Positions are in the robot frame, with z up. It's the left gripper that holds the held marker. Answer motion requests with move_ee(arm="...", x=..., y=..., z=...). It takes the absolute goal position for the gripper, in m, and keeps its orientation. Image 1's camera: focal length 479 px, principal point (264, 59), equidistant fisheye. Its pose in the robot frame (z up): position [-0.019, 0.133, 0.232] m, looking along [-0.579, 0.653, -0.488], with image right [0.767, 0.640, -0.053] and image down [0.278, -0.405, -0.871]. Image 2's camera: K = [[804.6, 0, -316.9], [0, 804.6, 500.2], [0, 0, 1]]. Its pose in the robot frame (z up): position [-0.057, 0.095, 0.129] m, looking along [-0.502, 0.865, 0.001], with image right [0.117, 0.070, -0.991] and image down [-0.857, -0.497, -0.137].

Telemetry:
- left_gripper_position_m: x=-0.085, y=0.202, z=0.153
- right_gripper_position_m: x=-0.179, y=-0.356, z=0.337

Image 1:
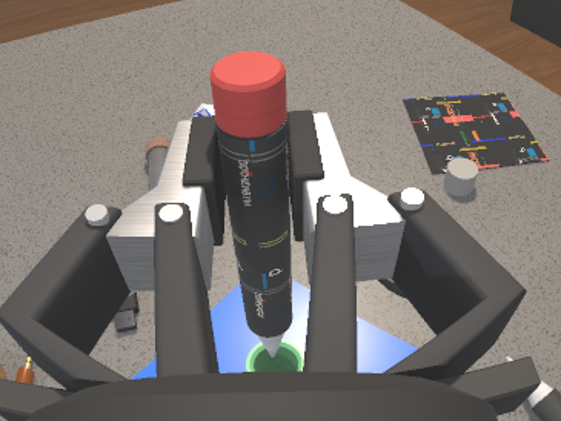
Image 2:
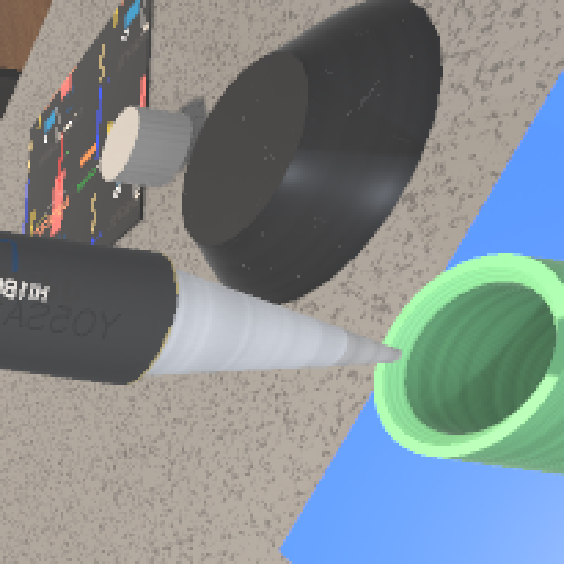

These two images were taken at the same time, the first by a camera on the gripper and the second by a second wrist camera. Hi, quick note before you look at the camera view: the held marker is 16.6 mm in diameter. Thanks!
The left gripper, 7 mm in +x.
move_ee(arm="left", x=-0.078, y=0.202, z=0.153)

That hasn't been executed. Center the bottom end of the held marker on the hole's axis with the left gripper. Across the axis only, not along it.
move_ee(arm="left", x=-0.084, y=0.203, z=0.153)
